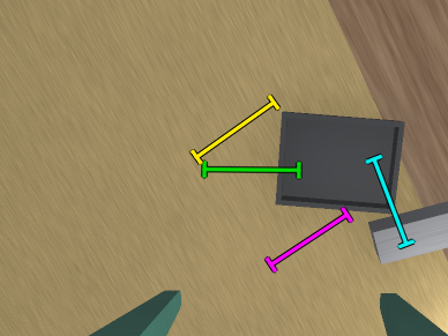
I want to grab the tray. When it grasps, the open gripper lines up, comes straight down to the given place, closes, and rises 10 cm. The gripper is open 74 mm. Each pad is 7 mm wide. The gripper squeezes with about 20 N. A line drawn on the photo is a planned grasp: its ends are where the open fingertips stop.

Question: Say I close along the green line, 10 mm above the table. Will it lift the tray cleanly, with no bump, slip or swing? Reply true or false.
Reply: true
